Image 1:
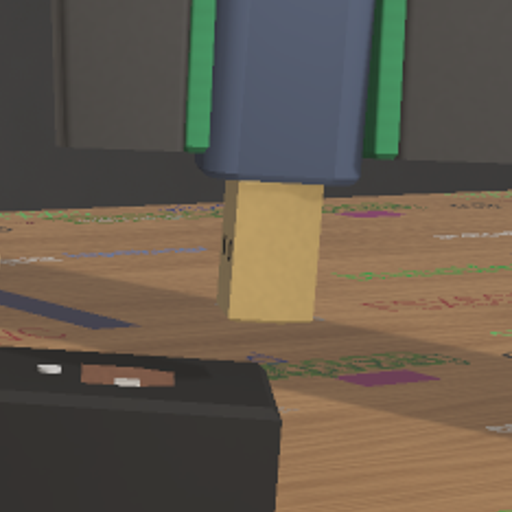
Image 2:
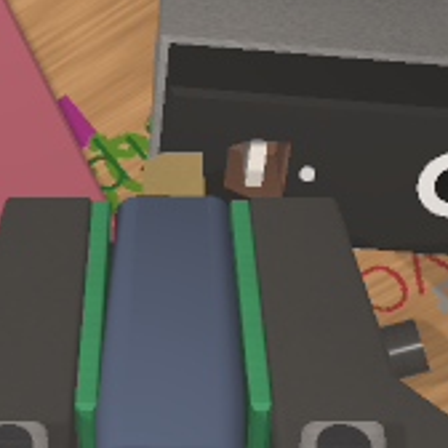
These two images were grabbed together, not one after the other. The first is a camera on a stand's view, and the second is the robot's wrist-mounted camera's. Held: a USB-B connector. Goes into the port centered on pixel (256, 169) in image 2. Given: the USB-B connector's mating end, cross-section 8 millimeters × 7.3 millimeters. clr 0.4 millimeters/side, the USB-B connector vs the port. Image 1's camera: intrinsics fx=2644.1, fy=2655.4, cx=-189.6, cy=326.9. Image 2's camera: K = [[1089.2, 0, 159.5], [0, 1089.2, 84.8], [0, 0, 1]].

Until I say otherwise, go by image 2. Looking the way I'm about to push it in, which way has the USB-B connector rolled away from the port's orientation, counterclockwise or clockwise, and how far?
Counterclockwise, 4.8°.
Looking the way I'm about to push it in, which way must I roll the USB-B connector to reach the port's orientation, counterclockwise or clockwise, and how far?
Clockwise, 4.8°.
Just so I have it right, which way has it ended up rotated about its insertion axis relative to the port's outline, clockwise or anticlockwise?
Anticlockwise
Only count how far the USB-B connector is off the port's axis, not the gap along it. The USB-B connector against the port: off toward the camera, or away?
toward the camera
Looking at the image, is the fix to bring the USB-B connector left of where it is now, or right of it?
The fix is to bring it right.
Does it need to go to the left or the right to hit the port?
right
